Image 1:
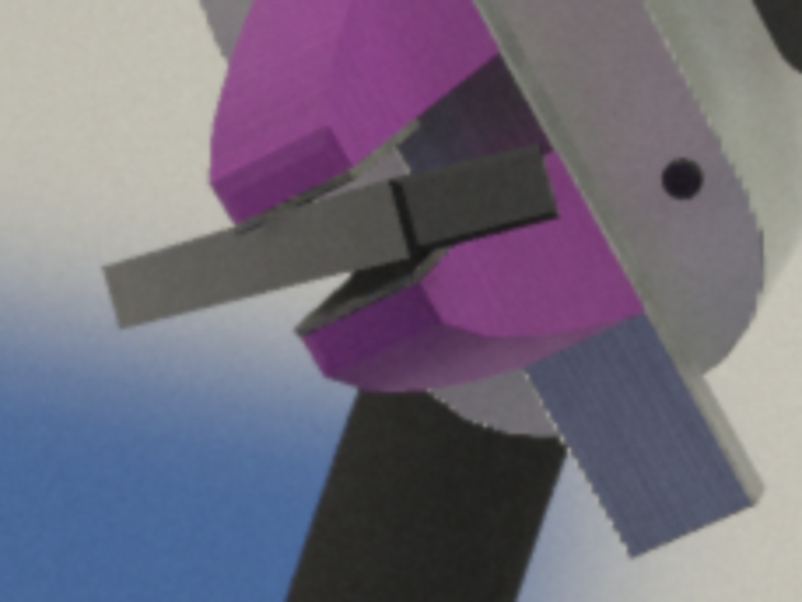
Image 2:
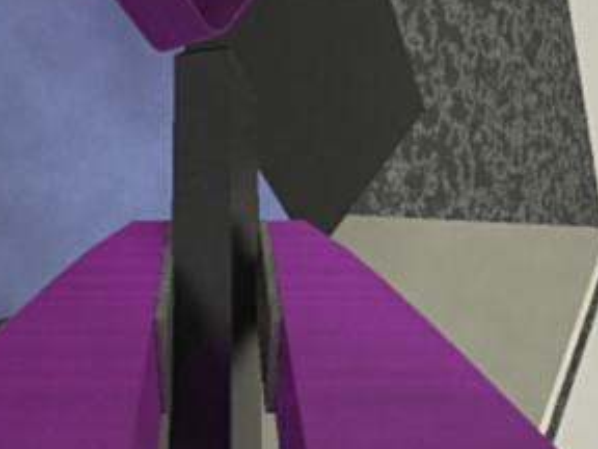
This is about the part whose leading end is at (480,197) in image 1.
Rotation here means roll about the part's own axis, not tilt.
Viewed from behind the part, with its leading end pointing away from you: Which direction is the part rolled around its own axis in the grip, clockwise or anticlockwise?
anticlockwise

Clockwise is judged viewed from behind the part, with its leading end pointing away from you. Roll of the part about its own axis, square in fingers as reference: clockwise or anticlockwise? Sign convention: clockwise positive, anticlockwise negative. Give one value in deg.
-16.2

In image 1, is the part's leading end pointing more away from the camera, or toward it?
toward

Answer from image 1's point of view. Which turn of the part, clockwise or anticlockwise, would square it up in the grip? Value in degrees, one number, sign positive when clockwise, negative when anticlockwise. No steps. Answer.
-16.2
